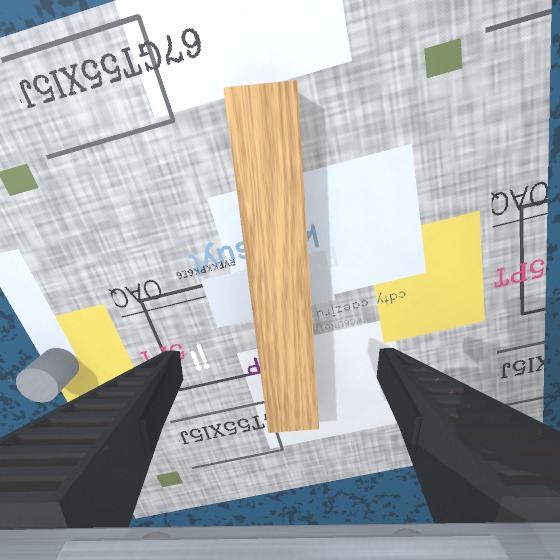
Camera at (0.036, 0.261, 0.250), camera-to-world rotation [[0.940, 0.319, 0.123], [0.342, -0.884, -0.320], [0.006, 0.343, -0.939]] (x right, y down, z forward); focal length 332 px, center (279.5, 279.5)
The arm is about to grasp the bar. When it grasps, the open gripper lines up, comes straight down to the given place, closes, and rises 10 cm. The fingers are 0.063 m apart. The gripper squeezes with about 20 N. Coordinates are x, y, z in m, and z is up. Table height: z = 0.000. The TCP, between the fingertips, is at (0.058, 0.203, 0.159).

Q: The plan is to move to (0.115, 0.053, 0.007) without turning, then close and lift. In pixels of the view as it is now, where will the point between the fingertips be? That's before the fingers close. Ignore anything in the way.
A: (281, 417)

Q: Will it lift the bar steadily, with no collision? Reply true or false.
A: false

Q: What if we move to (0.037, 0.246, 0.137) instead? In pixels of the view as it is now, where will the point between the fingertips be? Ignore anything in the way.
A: (264, 206)

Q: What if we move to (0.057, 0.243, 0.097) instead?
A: (306, 216)

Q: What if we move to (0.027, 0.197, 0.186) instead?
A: (153, 414)

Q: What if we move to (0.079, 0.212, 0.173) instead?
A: (360, 389)
